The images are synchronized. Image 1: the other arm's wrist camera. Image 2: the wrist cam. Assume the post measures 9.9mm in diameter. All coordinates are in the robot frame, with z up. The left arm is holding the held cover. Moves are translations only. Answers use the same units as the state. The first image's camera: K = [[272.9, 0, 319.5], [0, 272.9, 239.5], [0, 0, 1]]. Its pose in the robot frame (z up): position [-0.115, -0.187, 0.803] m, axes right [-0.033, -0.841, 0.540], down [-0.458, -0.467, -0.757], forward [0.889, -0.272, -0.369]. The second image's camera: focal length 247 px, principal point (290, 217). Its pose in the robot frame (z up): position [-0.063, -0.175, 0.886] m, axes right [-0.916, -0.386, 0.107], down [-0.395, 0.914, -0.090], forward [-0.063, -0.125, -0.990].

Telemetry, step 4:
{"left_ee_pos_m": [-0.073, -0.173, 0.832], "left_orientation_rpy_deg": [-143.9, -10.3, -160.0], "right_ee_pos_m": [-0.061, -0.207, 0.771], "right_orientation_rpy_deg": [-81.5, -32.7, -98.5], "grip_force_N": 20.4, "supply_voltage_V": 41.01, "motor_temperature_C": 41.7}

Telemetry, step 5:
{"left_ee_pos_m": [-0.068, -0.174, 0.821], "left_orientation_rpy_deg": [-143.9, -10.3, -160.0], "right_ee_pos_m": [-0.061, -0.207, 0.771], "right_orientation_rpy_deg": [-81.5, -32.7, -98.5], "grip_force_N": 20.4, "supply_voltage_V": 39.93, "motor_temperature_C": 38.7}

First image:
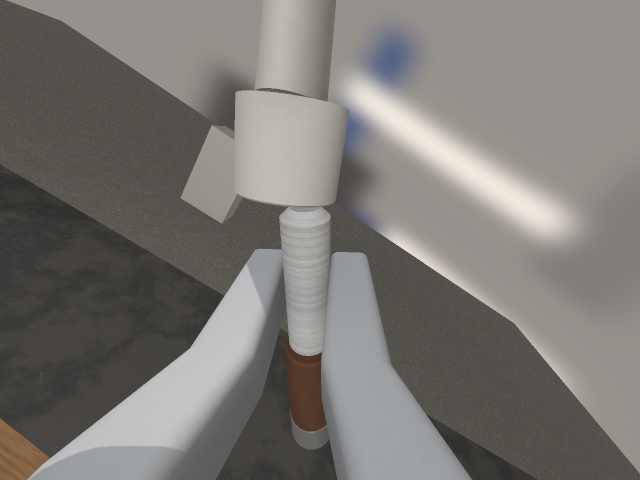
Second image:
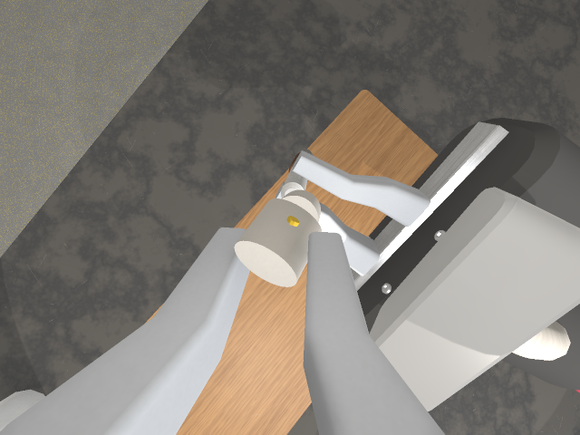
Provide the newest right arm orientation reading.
[-81.5, -32.7, -98.5]
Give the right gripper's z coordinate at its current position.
0.771 m
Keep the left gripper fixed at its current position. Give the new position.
[-0.068, -0.174, 0.821]
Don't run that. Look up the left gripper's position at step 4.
[-0.073, -0.173, 0.832]
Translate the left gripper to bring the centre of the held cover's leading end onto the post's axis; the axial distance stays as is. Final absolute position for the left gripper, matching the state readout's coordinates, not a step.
[-0.063, -0.176, 0.823]
